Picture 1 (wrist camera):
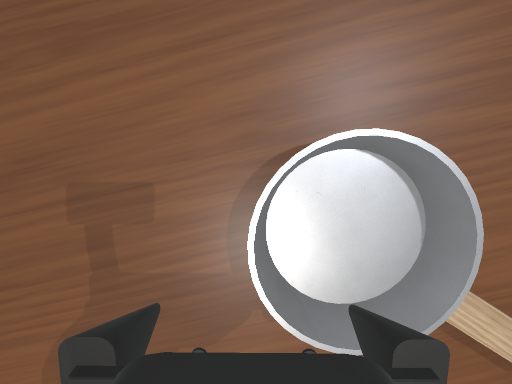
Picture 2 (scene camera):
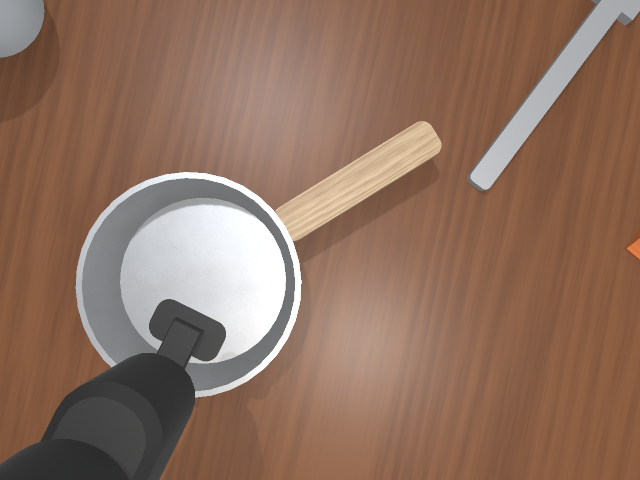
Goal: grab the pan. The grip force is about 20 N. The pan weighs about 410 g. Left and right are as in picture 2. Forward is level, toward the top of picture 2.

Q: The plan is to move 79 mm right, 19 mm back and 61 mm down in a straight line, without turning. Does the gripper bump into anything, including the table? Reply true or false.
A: true
